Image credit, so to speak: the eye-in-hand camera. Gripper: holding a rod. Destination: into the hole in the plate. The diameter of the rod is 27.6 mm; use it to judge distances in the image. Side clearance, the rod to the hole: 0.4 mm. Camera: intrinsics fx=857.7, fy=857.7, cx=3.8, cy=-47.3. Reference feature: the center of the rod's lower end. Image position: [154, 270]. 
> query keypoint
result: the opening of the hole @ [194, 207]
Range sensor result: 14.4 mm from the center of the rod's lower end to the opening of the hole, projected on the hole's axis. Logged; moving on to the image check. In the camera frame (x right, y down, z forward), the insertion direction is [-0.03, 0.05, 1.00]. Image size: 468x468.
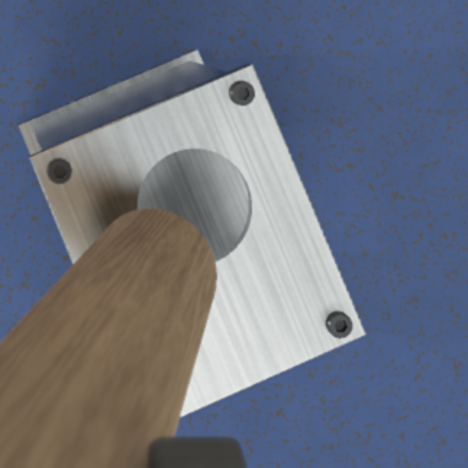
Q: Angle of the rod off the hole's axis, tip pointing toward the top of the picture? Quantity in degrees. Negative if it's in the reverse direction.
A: -3

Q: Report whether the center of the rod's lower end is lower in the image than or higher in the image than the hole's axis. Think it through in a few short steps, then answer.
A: Tip at [154, 270], hole at [194, 207]
Gap along the axis ≈ 14.4 mm
Pushed straight in, it lands at [142, 251]
Its miss has a component of 44.4 px toward the bottom of the picture
Scale that way ≈ 4.18 px/mm
Offset = 44.4 / 4.18 = 10.6 mm
Answer: lower

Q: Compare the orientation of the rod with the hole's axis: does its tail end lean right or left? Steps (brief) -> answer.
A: Tip at [154, 270]
50 mm back along its center line: [111, 347]
If it were straight, that would be at [216, 366]
The difference has a component of 101.7 px left
At about 5.88 px/mm, that's 101.7 / 5.88 = 17.3 mm
Its tail end leans asin(17.3 / 50) = 20° that way, so its tip points right
Answer: left

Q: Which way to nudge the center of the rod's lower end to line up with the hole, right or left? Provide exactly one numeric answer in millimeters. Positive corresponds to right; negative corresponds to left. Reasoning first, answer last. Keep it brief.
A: Tip at [154, 270], hole at [194, 207]
Gap along the axis ≈ 14.4 mm
Pushed straight in, it lands at [142, 251]
Its miss has a component of 53.3 px left
Scale that way ≈ 4.09 px/mm
Offset = 53.3 / 4.09 = 13.0 mm
Answer: 13.0

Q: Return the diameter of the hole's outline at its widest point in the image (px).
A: 117 px

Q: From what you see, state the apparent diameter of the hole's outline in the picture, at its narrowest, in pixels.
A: 114 px

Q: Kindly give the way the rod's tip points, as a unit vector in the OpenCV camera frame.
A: [0.31, 0.09, 0.95]

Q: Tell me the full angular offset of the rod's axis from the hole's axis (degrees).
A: 20°
